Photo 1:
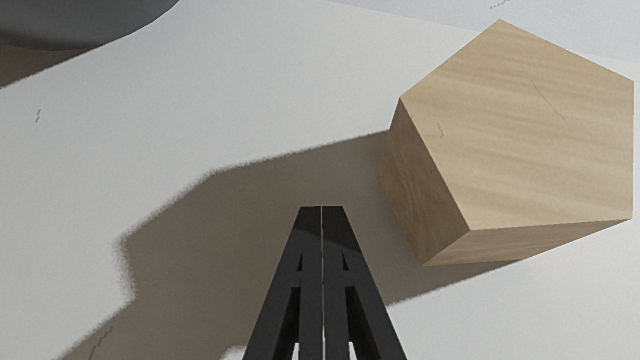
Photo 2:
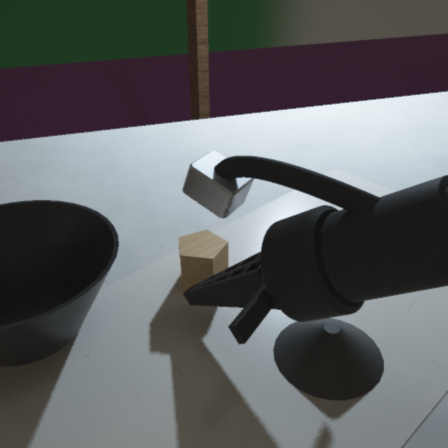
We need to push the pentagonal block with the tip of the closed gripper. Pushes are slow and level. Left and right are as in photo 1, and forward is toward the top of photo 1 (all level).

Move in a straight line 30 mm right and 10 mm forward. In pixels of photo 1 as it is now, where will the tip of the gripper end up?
[452, 182]

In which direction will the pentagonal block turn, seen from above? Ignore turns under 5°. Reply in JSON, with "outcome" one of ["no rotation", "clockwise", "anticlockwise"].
{"outcome": "no rotation"}
